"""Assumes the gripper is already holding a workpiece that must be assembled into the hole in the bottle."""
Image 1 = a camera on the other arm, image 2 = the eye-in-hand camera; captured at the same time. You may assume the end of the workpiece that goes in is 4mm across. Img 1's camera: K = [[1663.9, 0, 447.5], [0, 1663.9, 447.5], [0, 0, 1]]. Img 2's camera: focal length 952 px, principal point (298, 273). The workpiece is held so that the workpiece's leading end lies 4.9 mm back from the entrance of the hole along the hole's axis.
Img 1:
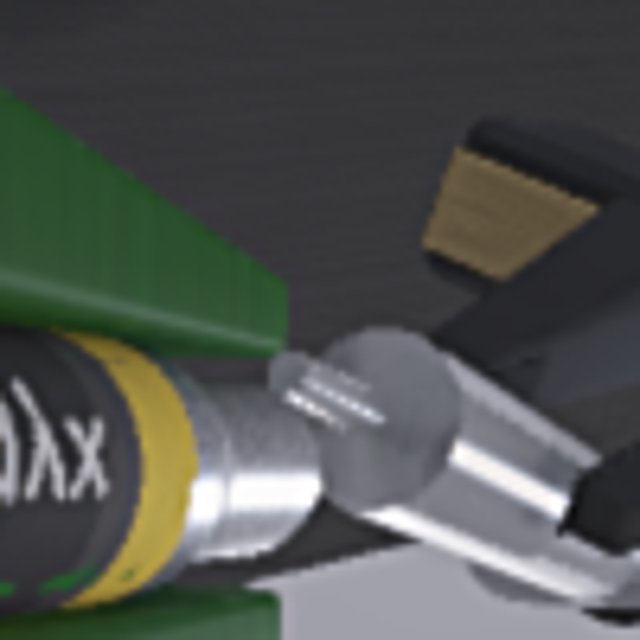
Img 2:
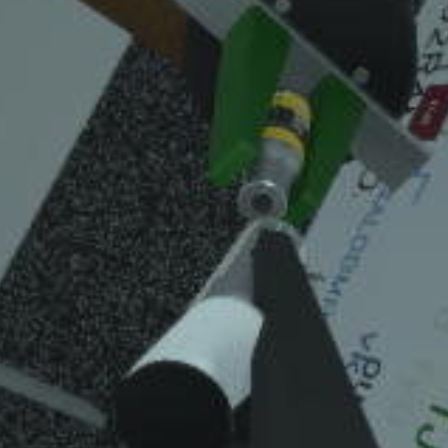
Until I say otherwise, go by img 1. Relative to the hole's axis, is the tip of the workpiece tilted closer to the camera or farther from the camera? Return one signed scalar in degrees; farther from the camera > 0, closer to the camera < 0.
5
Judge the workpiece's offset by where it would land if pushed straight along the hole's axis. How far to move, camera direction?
1 mm away from the camera.
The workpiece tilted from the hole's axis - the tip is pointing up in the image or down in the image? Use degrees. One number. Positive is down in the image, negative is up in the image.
-11
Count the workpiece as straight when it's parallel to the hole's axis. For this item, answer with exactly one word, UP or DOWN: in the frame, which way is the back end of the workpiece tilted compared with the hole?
DOWN
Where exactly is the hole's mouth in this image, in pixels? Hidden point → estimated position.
(242, 468)
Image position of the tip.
(287, 373)
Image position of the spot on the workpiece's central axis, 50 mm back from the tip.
(518, 494)
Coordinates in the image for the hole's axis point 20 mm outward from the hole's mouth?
(347, 467)
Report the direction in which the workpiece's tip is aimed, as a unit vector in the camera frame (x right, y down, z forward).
[-0.37, -0.20, -0.91]
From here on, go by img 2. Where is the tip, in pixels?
(285, 228)
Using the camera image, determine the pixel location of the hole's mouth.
(262, 203)
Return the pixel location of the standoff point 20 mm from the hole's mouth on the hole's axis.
(251, 246)
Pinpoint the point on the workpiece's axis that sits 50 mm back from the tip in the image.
(235, 312)
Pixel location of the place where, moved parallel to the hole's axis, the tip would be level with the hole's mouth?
(287, 218)
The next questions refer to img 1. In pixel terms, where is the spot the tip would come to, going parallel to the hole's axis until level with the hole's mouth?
(259, 370)
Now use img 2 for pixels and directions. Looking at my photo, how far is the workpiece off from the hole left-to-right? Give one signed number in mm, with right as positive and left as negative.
+7 mm
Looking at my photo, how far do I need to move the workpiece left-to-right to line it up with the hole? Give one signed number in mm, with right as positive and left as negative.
-7 mm
